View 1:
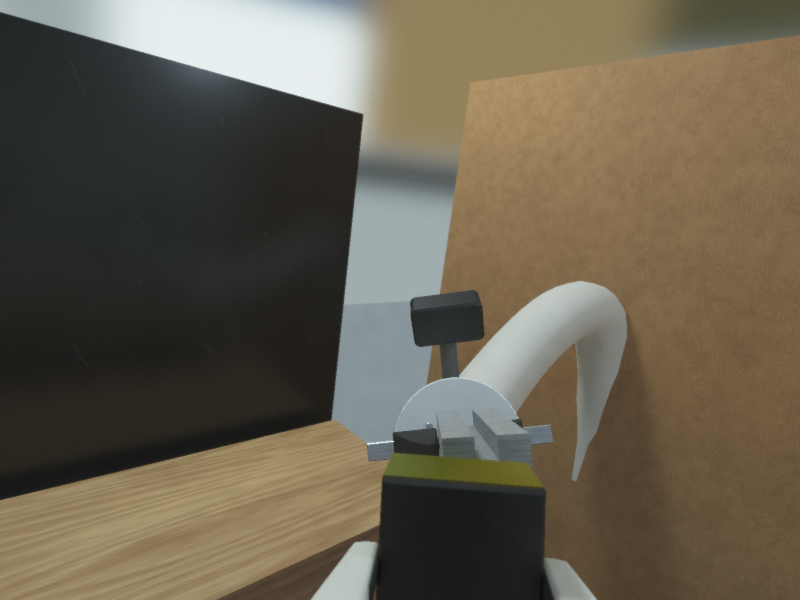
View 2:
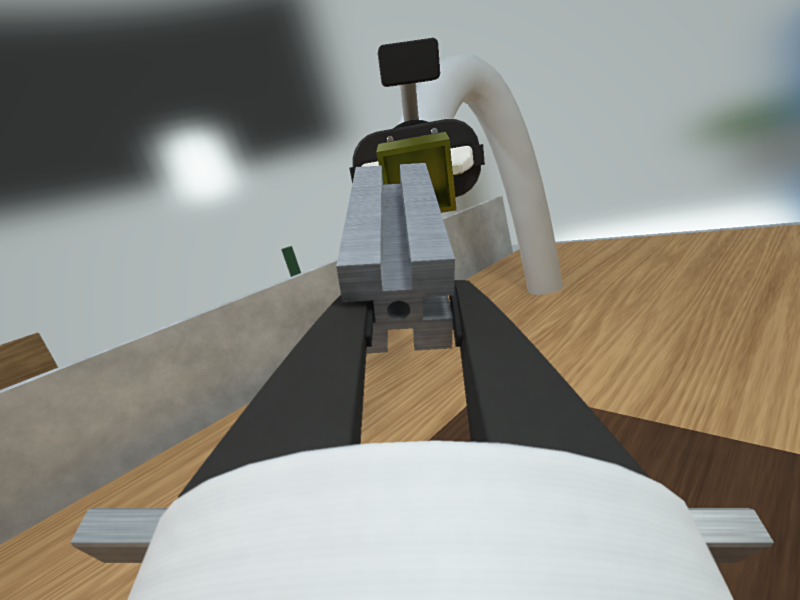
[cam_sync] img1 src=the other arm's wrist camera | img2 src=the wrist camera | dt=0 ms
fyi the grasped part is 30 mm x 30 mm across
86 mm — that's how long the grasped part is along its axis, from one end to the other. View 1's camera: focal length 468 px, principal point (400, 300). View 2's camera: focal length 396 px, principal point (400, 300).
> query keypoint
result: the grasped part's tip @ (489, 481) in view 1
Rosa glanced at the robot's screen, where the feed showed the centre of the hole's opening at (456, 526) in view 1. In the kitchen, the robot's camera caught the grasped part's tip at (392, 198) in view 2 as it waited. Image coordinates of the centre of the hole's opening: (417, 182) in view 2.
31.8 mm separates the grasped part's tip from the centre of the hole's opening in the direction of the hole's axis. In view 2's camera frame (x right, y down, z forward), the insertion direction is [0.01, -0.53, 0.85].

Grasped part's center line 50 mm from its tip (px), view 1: (474, 452)
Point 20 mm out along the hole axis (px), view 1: (454, 500)
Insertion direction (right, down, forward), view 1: [-0.09, -0.07, -0.99]
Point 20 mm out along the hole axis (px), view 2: (419, 193)
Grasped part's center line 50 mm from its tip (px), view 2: (395, 249)
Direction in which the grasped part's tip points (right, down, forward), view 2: [-0.03, -0.57, 0.82]
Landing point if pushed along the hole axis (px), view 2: (394, 179)
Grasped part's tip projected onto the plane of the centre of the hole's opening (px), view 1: (501, 517)

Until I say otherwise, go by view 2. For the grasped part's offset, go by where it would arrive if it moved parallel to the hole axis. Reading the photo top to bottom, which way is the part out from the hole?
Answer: Toward the top

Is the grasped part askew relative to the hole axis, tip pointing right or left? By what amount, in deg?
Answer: Left, 2.3°

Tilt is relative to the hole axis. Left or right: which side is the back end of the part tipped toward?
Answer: Right

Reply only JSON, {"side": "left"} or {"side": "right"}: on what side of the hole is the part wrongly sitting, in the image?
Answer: {"side": "left"}

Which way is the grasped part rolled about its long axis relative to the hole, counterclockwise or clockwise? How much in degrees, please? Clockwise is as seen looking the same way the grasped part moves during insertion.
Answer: Clockwise, 6.8°

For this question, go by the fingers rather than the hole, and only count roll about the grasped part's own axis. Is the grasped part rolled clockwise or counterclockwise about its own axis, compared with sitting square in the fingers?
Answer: Counterclockwise

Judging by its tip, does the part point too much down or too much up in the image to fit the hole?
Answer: up

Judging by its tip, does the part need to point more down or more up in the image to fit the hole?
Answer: down
